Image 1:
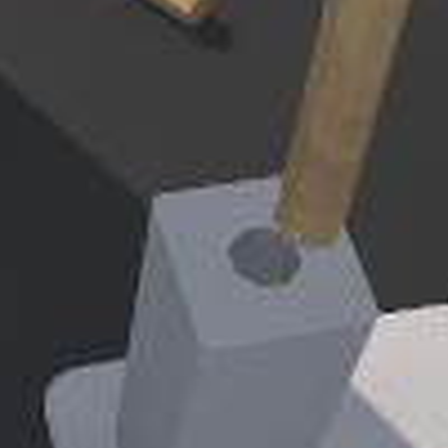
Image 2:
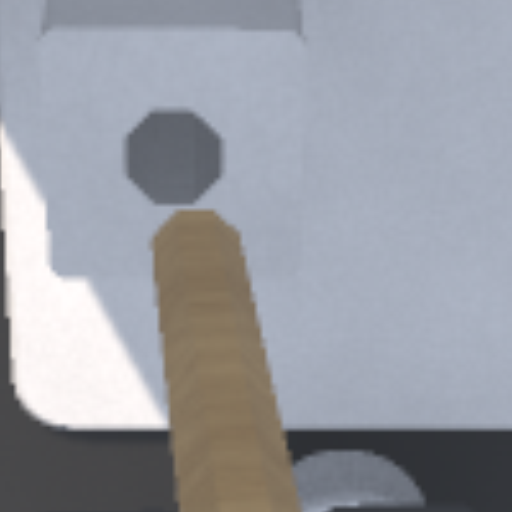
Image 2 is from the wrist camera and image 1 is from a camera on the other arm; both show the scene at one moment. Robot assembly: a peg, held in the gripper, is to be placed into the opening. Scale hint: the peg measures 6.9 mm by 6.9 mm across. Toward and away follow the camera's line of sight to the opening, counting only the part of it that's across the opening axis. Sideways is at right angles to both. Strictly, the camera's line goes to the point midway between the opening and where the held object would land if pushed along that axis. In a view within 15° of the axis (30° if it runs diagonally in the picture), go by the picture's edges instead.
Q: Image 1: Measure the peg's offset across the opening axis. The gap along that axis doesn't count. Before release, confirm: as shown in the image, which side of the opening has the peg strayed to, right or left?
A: Right
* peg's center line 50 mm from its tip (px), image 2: (233, 481)
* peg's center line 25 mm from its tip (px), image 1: (355, 46)
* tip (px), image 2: (196, 253)
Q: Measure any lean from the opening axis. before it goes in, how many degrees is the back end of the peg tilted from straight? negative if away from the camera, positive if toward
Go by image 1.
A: -8°
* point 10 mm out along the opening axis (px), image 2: (172, 205)
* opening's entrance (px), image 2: (173, 158)
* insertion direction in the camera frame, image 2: [-0.03, -0.59, 0.81]
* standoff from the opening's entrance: 11.1 mm
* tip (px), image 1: (308, 223)
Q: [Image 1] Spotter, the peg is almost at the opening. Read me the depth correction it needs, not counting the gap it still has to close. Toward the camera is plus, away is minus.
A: -2.0 mm
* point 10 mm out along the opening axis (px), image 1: (279, 205)
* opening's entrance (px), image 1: (265, 256)
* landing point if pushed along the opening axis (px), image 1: (290, 279)
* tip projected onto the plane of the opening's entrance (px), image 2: (196, 199)
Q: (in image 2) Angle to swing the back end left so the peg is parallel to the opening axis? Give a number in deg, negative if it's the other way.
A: +3
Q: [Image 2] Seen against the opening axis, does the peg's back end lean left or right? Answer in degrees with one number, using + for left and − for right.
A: -3
